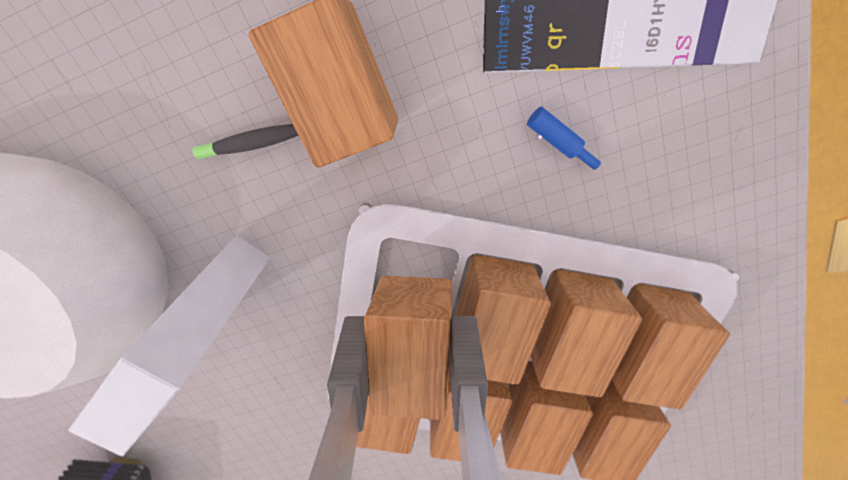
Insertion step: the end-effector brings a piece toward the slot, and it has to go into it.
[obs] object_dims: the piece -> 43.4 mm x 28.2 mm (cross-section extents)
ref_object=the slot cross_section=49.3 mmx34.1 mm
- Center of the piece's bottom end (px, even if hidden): (416, 322)
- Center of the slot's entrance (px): (411, 291)
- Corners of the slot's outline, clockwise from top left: (381, 235), (461, 250), (437, 340), (365, 329)
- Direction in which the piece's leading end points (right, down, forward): [0.10, -0.39, 0.92]
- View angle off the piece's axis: 34.6°
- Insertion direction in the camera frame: [0.00, -0.44, 0.90]
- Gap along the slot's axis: 17 mm

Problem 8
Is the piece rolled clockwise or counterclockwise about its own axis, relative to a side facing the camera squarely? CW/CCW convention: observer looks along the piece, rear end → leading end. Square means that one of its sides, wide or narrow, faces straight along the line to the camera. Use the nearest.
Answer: Counterclockwise

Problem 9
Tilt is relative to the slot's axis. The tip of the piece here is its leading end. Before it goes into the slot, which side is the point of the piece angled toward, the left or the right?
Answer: It's angled toward the right.

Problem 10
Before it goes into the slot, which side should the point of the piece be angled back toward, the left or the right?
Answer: It should be angled back toward the left.

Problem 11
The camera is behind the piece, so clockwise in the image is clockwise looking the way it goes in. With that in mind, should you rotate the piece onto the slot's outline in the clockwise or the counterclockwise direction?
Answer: Rotate it in the clockwise direction.

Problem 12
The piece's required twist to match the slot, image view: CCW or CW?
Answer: CW

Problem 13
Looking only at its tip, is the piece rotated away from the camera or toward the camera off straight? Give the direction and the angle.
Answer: Away from the camera, 2.9°

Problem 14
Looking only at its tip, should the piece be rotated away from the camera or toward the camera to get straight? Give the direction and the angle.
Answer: Toward the camera, 2.9°

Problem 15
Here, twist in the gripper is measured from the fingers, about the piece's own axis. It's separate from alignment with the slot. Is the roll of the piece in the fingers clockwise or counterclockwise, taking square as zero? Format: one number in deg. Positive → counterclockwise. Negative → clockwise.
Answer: -0.1

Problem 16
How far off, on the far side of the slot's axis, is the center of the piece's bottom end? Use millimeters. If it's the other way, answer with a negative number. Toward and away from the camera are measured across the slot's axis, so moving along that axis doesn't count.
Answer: 4

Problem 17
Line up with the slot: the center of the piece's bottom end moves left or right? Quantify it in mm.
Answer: Left, 3 mm

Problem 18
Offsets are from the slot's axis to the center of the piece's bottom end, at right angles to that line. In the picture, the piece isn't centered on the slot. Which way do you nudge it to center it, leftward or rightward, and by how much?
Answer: Leftward, 3 mm
